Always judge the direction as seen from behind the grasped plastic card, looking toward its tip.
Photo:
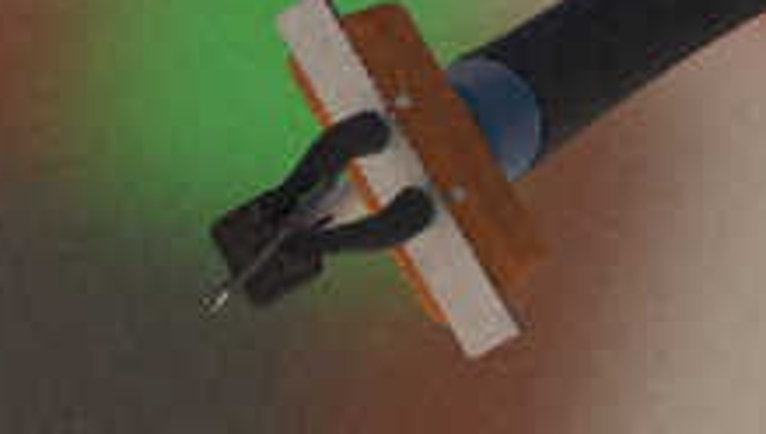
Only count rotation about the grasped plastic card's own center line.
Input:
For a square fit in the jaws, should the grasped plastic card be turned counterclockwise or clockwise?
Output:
counterclockwise
